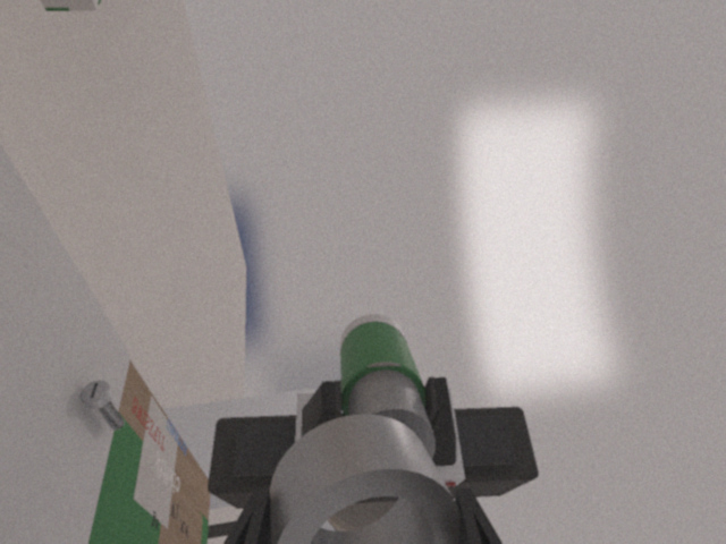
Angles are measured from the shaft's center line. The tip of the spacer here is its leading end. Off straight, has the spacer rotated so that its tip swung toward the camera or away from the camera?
Toward the camera
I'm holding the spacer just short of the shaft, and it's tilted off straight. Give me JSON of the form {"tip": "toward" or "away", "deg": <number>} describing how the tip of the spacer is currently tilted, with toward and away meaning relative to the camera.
{"tip": "toward", "deg": 4}
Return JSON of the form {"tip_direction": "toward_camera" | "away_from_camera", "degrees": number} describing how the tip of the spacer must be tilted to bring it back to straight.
{"tip_direction": "away_from_camera", "degrees": 4}
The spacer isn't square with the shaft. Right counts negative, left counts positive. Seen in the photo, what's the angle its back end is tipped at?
-10°
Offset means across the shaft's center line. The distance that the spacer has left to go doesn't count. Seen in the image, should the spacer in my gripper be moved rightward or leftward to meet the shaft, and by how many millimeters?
Rightward, 12 mm
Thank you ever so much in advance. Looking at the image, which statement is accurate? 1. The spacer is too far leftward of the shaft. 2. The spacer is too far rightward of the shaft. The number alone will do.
1
